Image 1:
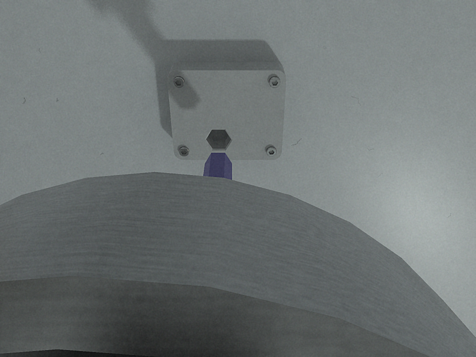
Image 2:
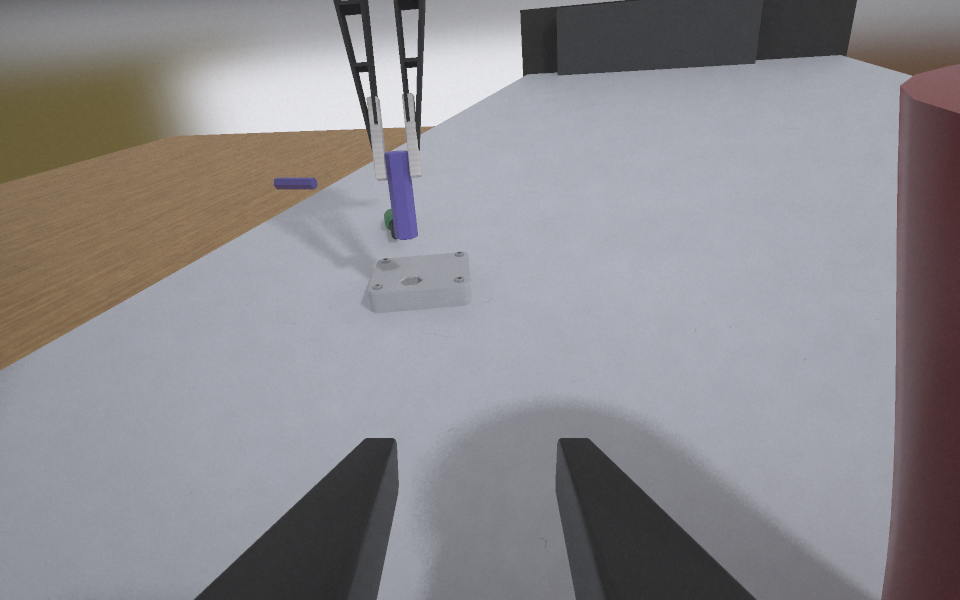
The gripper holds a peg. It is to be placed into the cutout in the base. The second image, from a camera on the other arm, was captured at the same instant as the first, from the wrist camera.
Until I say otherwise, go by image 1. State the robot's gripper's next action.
Tilt the peg's back end 6 deg to the far side, pivoting on its tip. Move the peg 0.8 mm left and 1.3 mm to the far side. Then push it straight in.
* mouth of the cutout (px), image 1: [218, 139]
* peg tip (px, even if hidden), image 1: [218, 162]
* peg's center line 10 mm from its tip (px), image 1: [217, 172]
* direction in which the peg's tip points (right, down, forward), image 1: [-0.01, -0.45, 0.89]
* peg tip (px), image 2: [406, 237]
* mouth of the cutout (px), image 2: [411, 280]
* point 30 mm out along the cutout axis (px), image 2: [403, 229]
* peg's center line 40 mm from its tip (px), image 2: [397, 162]
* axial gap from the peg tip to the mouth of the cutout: 25.1 mm
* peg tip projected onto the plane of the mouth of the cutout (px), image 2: [413, 279]
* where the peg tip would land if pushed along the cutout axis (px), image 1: [220, 137]

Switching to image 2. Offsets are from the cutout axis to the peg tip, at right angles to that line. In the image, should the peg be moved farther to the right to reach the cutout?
No

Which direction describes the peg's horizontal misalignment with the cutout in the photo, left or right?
Right
